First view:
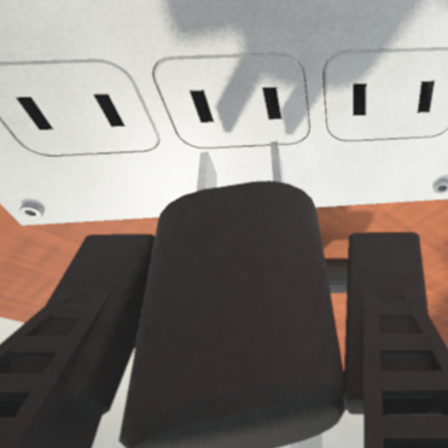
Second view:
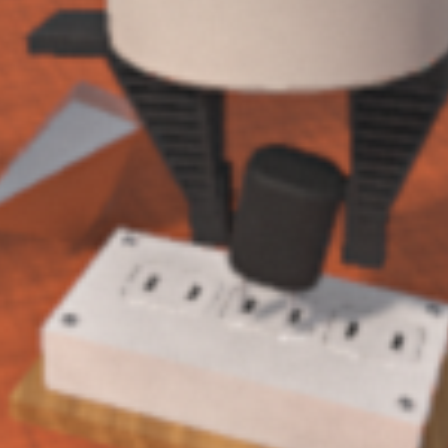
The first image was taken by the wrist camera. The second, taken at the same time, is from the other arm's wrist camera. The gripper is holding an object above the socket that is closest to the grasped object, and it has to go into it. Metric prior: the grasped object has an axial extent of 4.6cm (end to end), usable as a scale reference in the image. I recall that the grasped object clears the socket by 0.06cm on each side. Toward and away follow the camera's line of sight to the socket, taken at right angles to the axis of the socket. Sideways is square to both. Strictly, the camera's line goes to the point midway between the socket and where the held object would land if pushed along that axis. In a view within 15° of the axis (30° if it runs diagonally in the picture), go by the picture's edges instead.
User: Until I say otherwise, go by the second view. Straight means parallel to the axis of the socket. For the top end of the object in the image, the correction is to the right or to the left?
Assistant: left
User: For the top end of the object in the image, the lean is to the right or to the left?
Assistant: right
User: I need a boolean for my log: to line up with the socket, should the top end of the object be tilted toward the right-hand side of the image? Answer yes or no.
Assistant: no
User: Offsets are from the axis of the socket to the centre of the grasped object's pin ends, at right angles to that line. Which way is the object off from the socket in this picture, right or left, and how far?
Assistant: Left, 2.3 mm
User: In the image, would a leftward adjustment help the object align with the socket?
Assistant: No
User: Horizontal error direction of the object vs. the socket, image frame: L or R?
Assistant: L
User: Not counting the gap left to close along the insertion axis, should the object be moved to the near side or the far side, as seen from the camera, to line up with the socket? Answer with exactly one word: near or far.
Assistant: far
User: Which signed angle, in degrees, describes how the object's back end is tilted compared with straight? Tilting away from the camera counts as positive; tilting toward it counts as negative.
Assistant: -2°
